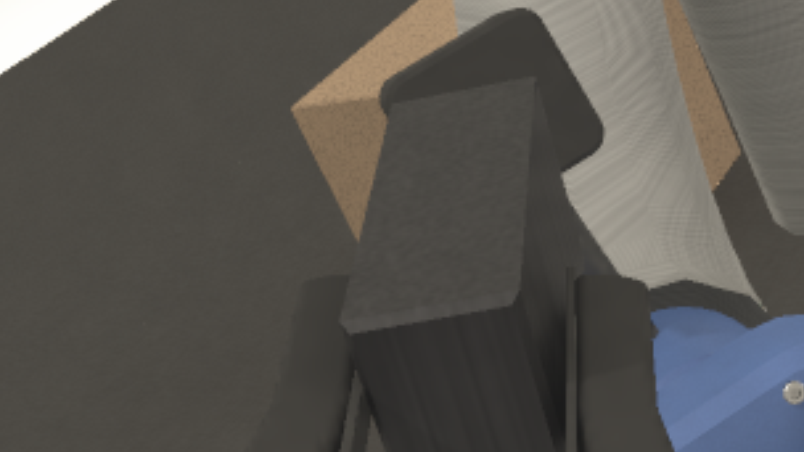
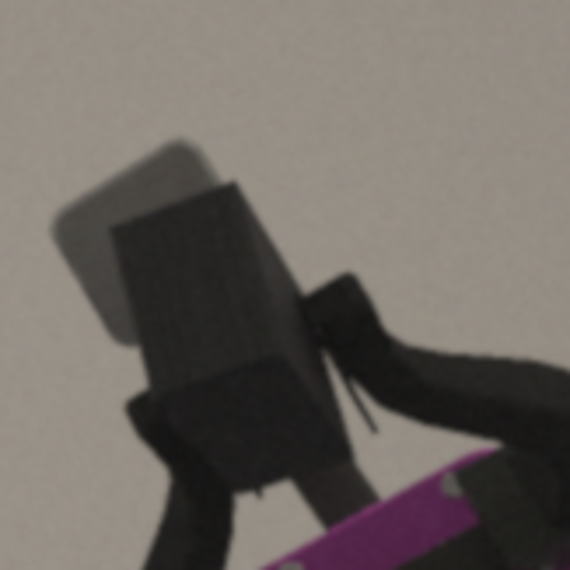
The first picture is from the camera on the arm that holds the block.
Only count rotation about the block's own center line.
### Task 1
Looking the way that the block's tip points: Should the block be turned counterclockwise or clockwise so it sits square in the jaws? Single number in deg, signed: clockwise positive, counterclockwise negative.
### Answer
13

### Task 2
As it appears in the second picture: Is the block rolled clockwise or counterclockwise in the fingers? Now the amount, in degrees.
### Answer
Clockwise, 13 deg

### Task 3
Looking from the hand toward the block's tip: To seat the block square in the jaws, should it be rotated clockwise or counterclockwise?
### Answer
Clockwise
